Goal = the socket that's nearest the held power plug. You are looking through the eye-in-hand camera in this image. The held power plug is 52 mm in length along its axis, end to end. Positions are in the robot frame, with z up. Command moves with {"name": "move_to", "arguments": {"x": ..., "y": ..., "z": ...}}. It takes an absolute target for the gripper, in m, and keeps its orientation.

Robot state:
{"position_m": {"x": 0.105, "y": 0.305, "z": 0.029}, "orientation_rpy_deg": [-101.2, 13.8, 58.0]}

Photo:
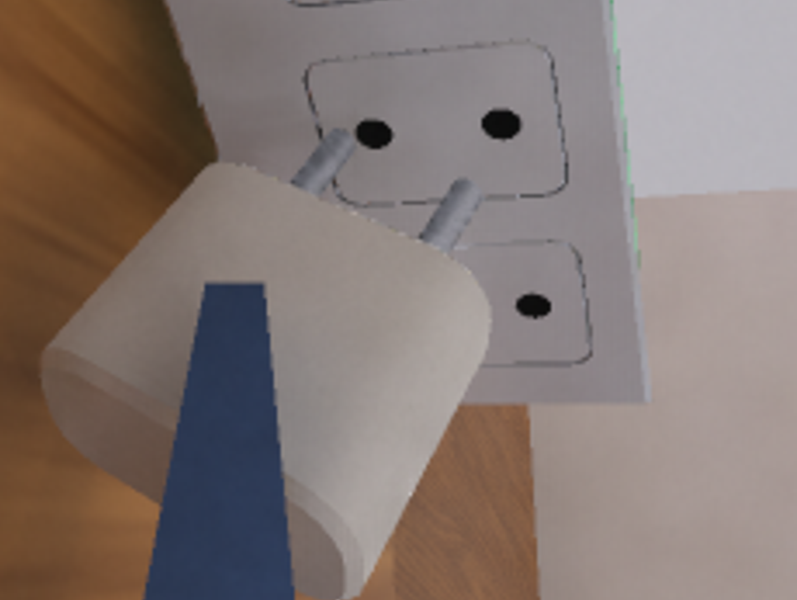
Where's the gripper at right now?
{"x": 0.105, "y": 0.305, "z": 0.029}
